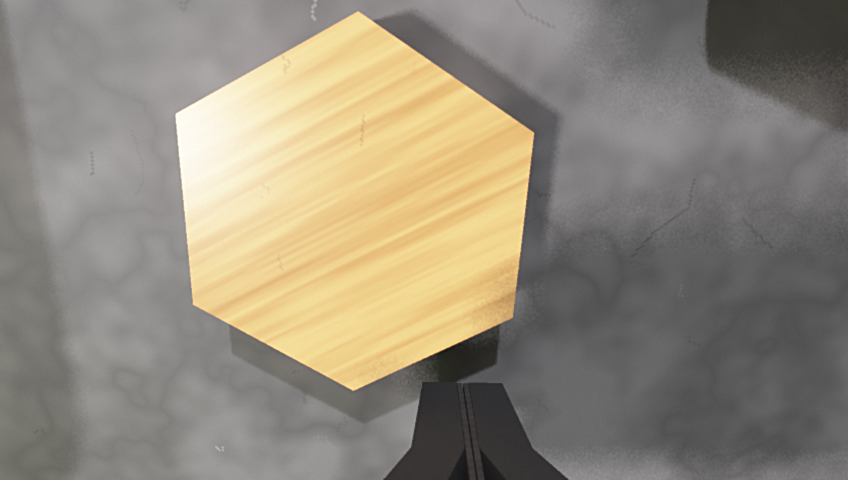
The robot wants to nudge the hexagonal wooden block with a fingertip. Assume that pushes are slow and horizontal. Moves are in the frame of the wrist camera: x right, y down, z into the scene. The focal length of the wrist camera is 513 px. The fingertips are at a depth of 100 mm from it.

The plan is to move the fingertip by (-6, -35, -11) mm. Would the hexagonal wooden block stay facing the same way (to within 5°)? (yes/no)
no
